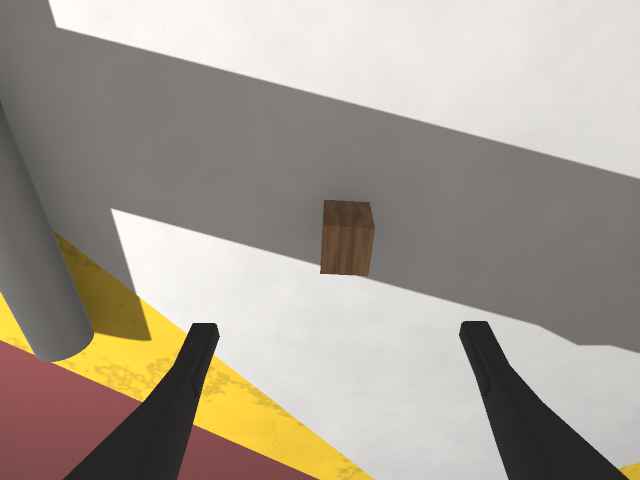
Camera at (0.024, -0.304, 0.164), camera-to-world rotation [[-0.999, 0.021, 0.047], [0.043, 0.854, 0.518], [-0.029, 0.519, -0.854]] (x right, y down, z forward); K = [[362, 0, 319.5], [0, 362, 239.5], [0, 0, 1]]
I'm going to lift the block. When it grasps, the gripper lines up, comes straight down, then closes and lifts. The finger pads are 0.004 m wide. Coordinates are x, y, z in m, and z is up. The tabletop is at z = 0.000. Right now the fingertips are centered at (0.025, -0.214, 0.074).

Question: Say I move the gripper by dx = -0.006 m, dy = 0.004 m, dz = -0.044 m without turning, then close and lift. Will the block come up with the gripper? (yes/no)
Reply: no

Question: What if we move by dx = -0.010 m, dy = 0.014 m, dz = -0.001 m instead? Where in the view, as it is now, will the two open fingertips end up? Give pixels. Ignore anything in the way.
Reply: (254, 354) and (481, 353)

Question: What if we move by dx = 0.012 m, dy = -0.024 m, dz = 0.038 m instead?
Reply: (100, 375) and (472, 375)
